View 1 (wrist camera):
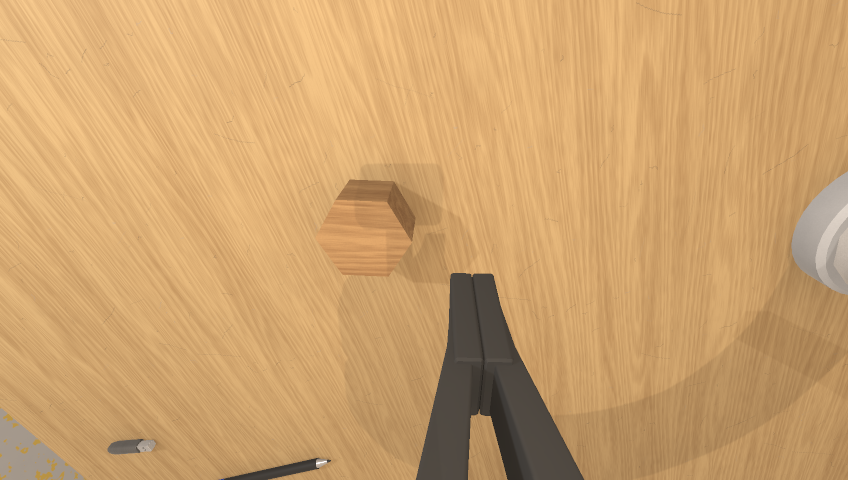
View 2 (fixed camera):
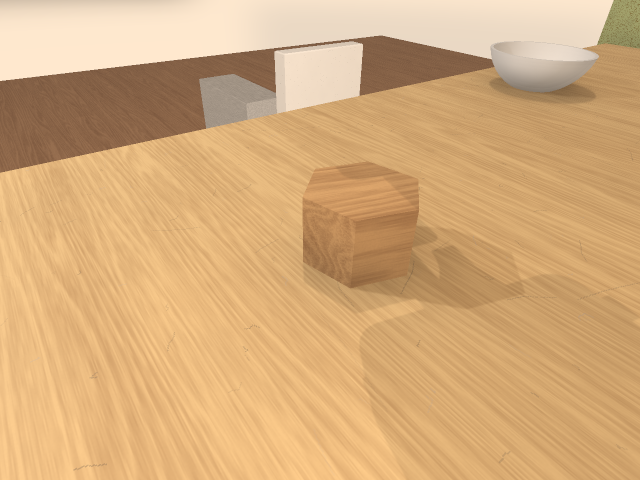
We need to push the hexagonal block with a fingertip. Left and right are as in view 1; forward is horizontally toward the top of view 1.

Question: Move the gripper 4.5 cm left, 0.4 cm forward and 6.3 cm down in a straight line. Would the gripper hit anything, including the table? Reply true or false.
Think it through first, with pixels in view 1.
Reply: Path of the gripper's tip: [470, 297] to [361, 204]
Height above the table: 12.8 cm to 6.6 cm
Nothing is in the way.
Answer: false
